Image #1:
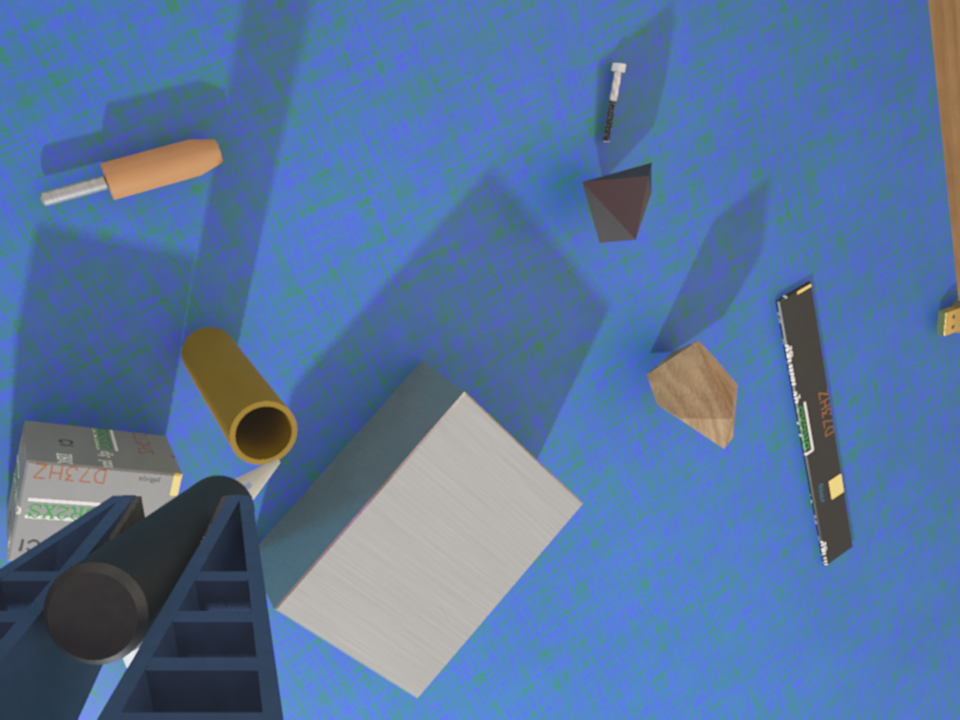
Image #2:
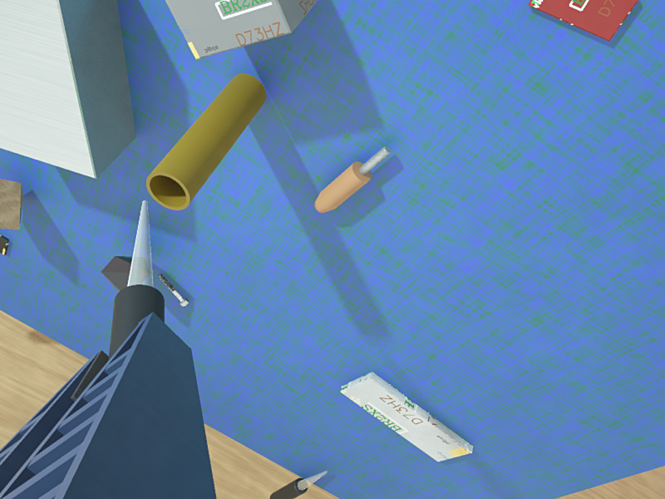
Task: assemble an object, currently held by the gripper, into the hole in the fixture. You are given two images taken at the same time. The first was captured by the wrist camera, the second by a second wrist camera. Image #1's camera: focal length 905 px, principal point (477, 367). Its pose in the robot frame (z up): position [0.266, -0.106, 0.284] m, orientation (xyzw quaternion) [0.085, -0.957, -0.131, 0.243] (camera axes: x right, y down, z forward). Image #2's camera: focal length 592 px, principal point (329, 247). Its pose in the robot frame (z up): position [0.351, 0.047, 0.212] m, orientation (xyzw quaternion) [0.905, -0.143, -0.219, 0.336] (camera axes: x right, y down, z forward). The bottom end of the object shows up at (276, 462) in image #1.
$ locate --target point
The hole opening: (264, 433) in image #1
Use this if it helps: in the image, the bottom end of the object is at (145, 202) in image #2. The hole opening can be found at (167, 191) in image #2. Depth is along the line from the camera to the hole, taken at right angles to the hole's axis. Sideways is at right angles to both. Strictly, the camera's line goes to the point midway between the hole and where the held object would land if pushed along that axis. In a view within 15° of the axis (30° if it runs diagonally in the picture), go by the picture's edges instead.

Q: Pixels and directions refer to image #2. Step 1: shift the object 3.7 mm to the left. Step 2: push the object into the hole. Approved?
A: Not yet. That move goes the wrong way. Swing the object's rear end 19.3 deg to the left and 23.0 deg away from the viewer, pivoting on its tip. Shift the object 3.7 mm to the right. Then push it straight in.
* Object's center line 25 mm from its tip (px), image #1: (251, 483)
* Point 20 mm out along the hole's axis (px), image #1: (284, 463)
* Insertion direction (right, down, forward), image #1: [-0.44, -0.29, 0.85]
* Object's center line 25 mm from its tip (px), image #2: (142, 247)
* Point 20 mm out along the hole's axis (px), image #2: (138, 227)
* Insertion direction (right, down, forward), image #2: [0.30, -0.67, 0.68]
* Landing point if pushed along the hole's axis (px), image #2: (159, 184)
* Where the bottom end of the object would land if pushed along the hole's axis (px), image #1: (266, 446)
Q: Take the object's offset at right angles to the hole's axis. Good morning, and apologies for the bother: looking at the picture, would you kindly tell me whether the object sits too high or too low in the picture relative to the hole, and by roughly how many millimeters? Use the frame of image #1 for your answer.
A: Too low, by 3.7 mm
